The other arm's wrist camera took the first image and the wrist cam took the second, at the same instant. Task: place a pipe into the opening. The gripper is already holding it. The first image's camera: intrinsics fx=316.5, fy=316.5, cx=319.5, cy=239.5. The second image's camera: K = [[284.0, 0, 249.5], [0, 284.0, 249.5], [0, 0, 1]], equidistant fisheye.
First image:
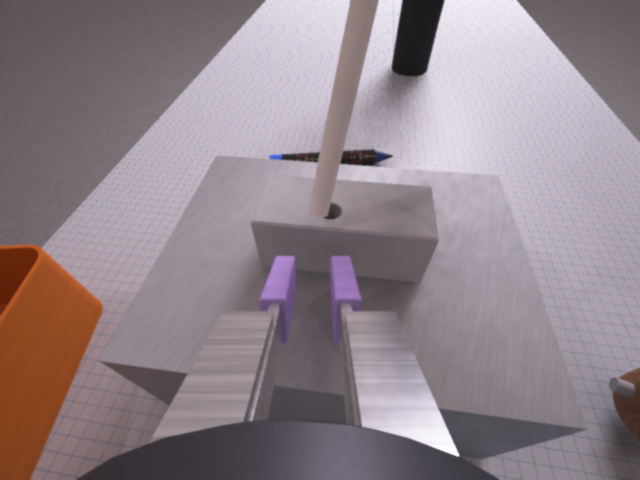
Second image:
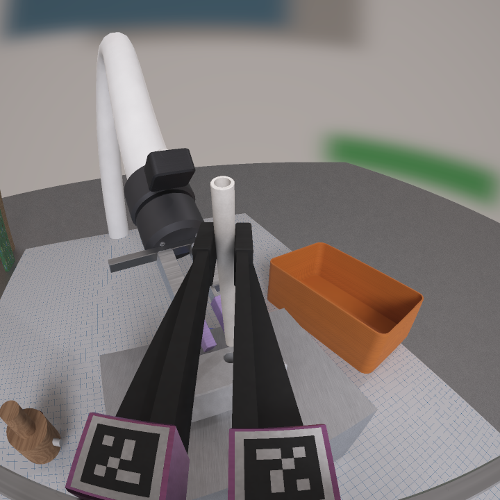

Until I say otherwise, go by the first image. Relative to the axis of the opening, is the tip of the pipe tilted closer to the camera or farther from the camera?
closer

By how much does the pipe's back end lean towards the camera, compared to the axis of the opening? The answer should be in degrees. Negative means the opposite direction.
-18

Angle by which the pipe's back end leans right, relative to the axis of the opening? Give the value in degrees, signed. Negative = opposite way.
12

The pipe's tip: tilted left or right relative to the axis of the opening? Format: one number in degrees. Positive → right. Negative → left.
-12

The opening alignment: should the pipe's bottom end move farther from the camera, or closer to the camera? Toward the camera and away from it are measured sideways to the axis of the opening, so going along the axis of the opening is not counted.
farther

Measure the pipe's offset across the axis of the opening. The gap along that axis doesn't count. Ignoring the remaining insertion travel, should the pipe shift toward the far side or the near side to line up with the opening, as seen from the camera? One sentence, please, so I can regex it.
It should shift toward the far side.
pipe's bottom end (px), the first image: (318, 212)
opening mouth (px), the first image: (330, 210)
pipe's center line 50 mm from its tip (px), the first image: (346, 81)
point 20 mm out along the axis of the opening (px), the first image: (330, 175)
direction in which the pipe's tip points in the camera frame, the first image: [-0.19, 0.83, 0.52]
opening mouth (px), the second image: (230, 357)
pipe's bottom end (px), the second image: (231, 341)
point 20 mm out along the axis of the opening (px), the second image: (230, 338)
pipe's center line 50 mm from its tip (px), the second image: (229, 308)
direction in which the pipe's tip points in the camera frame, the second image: [-0.03, 0.66, 0.76]
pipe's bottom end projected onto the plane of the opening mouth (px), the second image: (231, 348)
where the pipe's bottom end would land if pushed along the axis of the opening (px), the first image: (318, 223)
